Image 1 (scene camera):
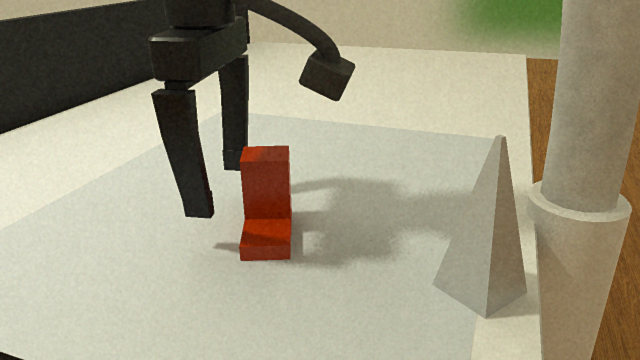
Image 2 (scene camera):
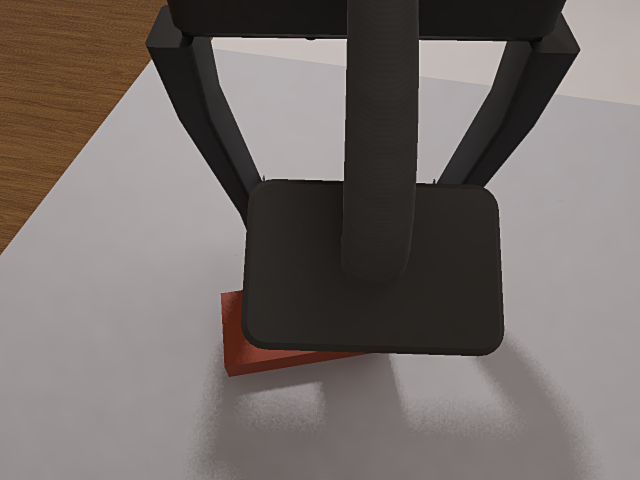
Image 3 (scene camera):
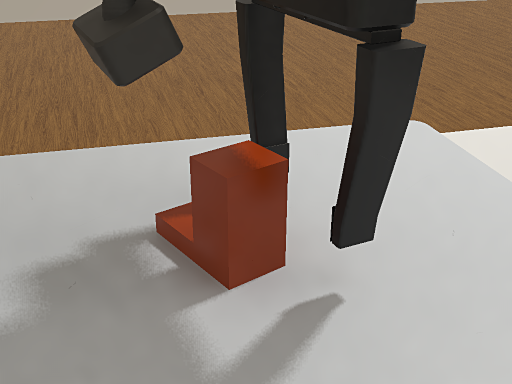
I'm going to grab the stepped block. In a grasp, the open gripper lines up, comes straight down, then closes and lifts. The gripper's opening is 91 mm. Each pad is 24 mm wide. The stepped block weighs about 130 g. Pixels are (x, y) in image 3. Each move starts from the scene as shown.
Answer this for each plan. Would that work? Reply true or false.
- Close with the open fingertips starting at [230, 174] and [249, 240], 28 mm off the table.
false
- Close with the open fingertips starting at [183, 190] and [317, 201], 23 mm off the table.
false
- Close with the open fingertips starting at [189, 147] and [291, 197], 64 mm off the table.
true
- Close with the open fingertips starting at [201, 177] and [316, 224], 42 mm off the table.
true
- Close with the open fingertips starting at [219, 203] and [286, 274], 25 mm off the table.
true
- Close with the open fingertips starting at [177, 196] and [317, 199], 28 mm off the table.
false
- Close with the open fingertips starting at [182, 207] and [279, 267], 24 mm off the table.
true
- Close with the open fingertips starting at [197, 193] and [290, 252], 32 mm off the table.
true
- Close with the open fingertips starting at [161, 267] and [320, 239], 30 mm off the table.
false
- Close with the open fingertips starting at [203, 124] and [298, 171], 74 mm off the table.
false
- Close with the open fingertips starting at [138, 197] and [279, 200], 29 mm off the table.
false
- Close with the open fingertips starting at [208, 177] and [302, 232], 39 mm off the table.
true
